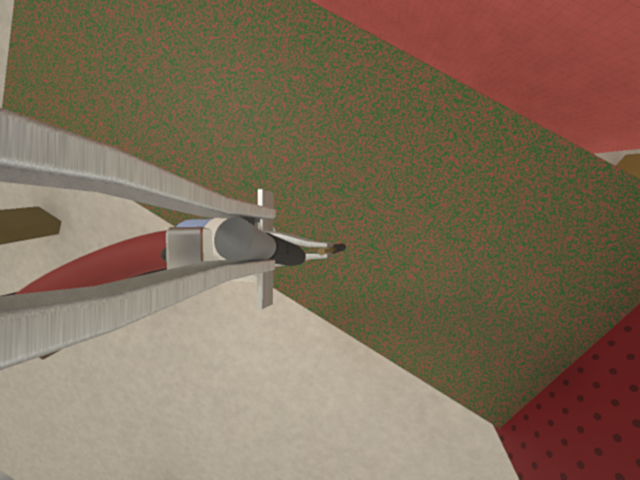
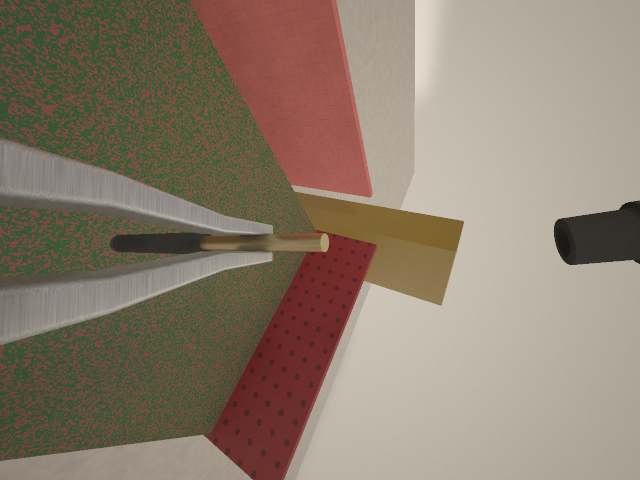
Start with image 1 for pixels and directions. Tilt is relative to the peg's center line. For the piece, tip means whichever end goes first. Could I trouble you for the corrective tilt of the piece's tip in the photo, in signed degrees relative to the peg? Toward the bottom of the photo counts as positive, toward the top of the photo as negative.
-8°

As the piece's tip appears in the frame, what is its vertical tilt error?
Tip tilted down

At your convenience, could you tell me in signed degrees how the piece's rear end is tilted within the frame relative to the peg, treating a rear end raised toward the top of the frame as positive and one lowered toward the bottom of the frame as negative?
+8°

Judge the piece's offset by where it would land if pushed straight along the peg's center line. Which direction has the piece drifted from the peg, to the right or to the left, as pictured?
It has drifted to the left.

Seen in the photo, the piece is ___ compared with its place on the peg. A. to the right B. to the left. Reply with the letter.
B
